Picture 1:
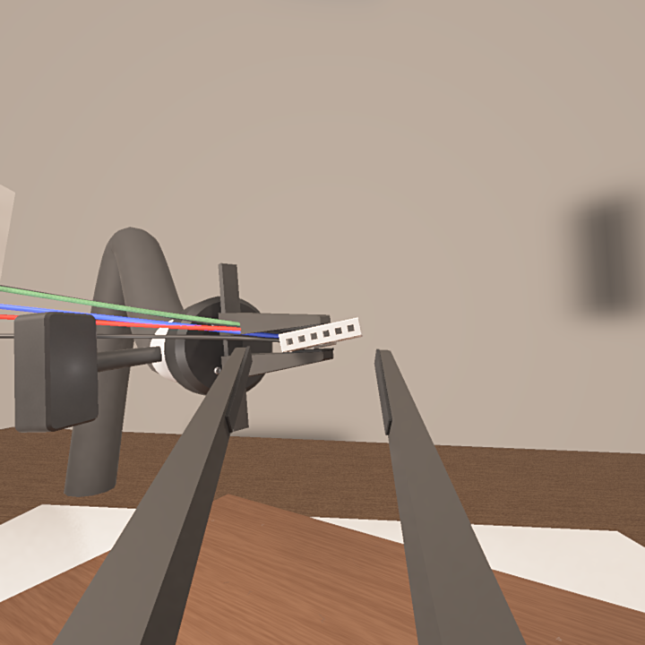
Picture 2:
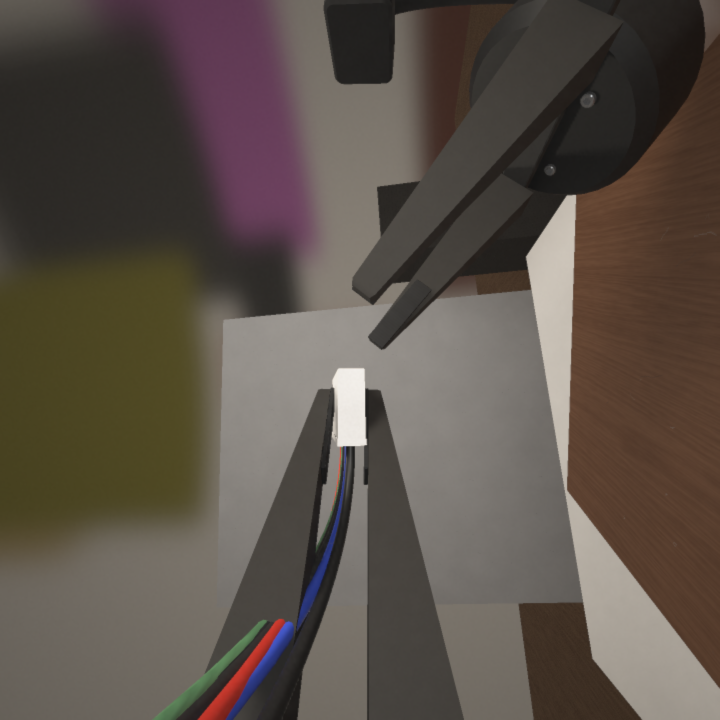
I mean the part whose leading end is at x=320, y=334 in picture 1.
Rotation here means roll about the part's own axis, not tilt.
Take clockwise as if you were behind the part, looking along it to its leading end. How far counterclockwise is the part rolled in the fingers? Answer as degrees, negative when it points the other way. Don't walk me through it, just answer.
-7
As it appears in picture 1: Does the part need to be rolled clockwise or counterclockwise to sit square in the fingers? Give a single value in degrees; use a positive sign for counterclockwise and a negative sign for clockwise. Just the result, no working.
-7
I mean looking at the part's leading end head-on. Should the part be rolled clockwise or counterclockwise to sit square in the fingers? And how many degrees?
clockwise, 7°
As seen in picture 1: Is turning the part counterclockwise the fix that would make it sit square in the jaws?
no
